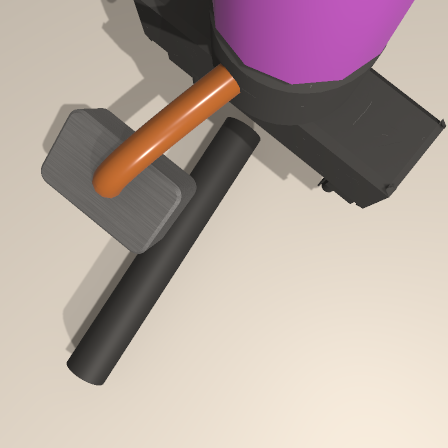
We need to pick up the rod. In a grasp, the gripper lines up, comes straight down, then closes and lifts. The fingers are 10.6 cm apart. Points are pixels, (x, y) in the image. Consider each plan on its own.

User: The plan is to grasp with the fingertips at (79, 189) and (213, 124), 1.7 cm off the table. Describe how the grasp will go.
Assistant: A finger hits the rod on the way in.

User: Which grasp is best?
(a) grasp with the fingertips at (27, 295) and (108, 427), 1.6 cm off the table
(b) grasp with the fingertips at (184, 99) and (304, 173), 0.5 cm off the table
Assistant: (b)

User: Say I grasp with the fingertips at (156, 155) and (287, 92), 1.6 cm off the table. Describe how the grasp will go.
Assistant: It slips out as the fingers close.

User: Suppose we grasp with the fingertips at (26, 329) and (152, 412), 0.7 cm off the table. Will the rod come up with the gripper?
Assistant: Yes

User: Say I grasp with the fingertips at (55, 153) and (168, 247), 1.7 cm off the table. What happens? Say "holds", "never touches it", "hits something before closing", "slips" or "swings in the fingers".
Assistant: hits something before closing

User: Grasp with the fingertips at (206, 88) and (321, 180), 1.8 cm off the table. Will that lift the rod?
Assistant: No

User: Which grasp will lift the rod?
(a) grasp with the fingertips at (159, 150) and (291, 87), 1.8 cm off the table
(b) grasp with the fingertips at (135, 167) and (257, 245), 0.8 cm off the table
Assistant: (b)
